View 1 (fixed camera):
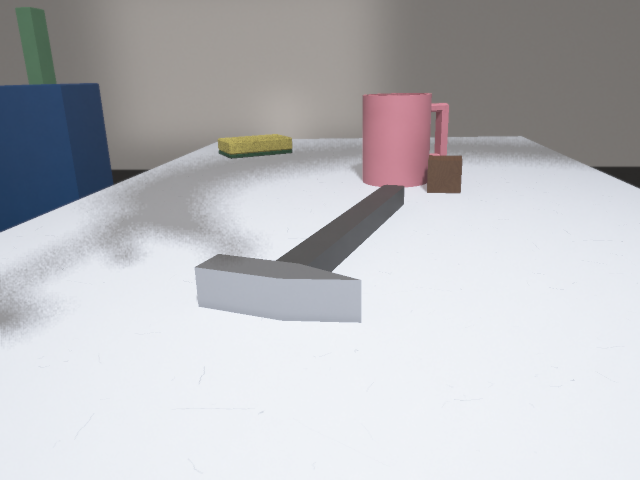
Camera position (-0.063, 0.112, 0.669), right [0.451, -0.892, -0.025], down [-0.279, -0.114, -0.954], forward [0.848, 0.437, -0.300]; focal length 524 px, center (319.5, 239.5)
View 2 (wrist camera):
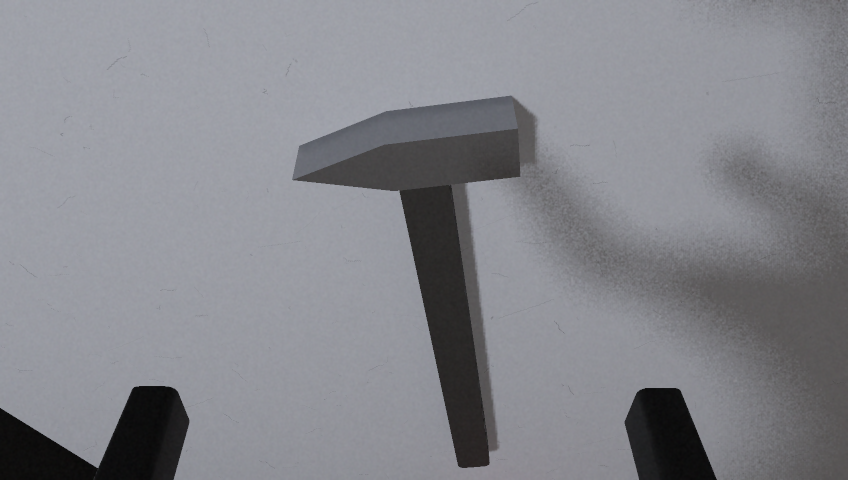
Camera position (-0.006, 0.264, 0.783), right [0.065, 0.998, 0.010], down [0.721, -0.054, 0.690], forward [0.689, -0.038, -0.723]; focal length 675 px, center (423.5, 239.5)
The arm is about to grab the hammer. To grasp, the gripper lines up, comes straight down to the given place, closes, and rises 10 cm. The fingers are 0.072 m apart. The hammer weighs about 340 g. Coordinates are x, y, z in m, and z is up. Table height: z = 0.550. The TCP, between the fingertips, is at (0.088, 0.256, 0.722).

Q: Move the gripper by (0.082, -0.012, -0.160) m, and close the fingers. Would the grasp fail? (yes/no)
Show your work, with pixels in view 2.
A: Open fingertips: (312, 182) and (485, 184)
Their height above the table: 0.012 m
Way in: clear.
The fingers overlap it by 0.011 m from their tips.
Width at the pads: 0.021 m
Once gripped, the pads press on it head-on.
Weight: about 340 g
Center of mass: (431, 184), 0.009 m horizontally from the middle of where it's gripped
The pads can hold that.
Answer: no
